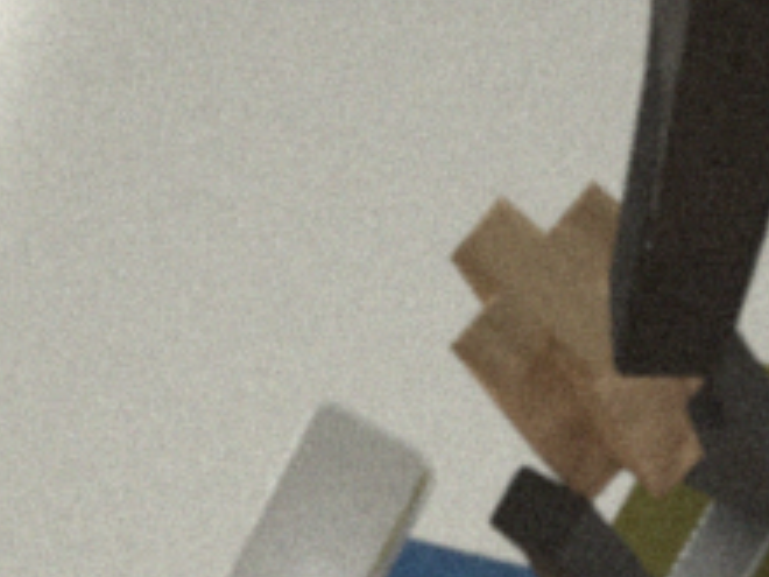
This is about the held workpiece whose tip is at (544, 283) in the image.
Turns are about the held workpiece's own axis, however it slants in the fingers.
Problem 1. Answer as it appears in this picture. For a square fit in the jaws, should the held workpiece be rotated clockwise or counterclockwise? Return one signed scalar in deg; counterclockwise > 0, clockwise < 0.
13.6

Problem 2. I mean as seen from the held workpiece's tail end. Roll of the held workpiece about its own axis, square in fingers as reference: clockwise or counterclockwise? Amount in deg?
13.6° counterclockwise
